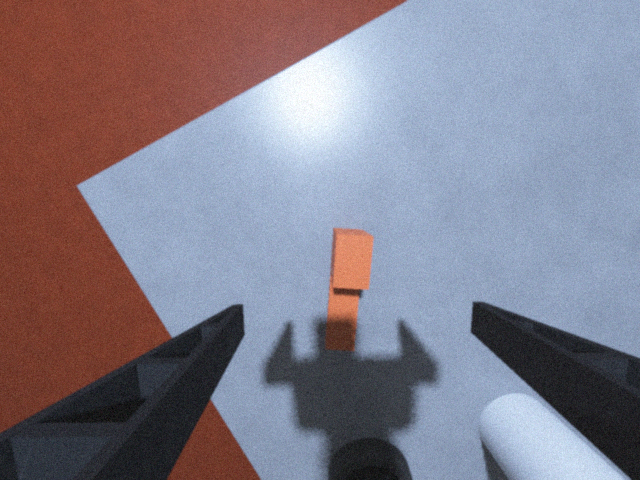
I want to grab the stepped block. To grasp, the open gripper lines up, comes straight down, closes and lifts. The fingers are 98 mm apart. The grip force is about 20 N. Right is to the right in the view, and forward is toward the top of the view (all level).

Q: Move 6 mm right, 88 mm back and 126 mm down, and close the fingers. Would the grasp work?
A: No.

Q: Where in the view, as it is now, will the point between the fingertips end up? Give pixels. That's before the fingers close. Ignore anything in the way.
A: [343, 347]

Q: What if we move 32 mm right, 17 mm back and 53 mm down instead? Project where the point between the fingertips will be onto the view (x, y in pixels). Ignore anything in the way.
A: [395, 306]

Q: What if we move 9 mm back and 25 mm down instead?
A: [350, 312]
